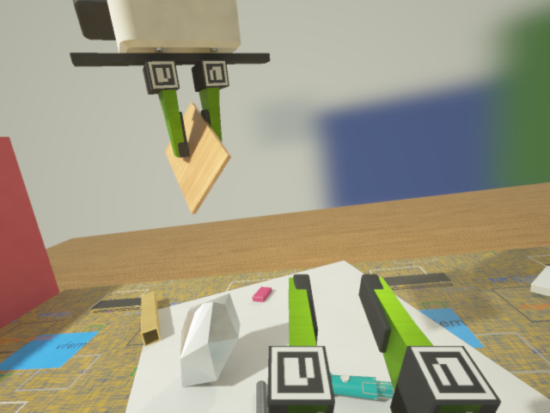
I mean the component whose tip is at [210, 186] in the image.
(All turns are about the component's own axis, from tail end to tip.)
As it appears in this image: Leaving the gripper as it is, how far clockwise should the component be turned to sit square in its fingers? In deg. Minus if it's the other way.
-31
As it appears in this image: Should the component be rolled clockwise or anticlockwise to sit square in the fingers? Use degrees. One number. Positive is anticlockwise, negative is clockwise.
31
